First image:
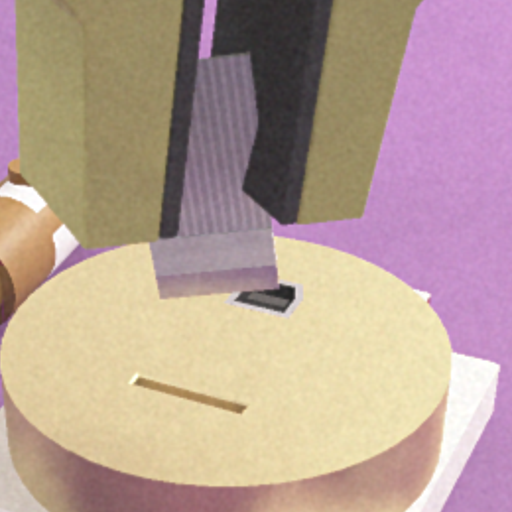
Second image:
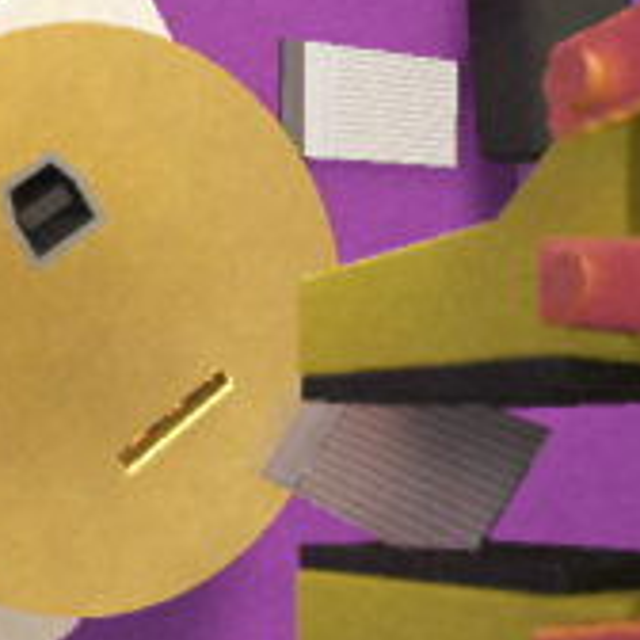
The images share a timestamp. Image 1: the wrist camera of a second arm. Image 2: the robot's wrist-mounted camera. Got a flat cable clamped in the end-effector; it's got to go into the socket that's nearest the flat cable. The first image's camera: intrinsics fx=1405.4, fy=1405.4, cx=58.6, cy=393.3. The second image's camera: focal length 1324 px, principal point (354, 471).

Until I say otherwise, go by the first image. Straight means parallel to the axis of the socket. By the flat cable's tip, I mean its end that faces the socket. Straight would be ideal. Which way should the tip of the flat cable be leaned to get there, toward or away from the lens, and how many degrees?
Toward the lens, 5°
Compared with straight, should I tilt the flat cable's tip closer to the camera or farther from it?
Closer to the camera.
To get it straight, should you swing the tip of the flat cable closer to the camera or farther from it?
closer
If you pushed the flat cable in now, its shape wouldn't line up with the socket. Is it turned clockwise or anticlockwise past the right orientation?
It's turned anticlockwise past it.
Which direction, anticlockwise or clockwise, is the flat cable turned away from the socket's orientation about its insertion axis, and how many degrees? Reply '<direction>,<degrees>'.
anticlockwise,23
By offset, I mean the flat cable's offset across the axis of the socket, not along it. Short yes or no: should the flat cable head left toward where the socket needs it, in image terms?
Yes
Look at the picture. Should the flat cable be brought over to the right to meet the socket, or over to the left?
left
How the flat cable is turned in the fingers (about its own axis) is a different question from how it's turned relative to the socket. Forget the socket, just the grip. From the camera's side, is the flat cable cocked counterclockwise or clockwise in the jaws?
clockwise
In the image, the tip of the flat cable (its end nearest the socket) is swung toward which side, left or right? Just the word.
right
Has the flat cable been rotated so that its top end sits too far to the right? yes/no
no
